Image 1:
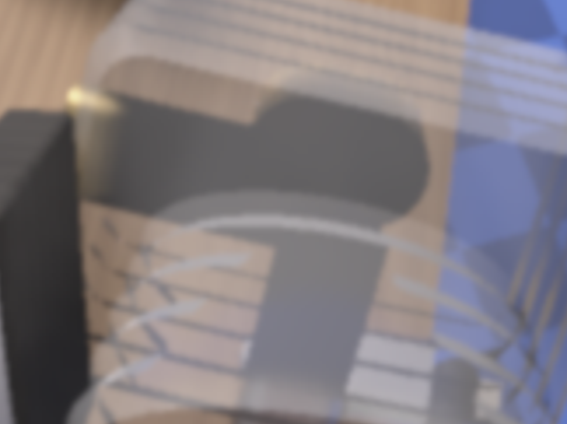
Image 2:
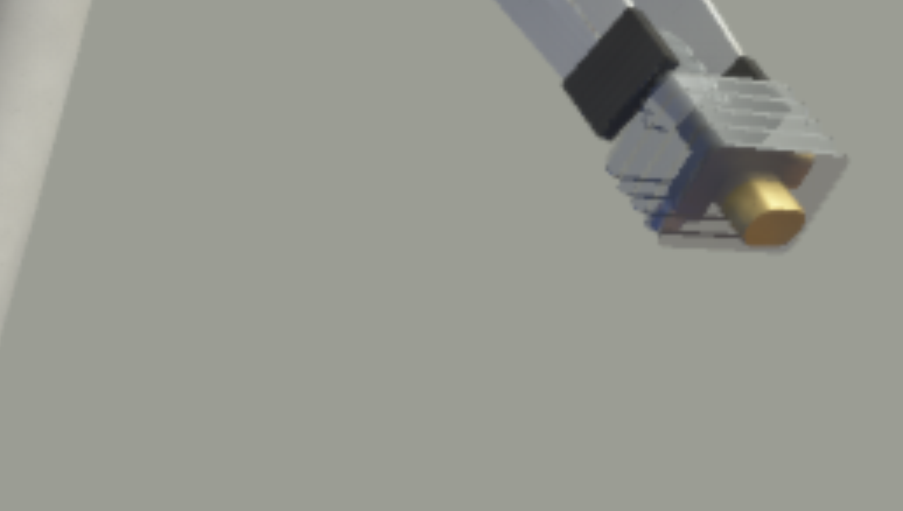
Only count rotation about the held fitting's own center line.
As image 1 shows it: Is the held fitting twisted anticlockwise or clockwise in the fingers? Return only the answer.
Clockwise

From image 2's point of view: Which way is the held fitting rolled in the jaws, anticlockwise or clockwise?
Anticlockwise

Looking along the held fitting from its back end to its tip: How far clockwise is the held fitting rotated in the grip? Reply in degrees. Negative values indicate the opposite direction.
13
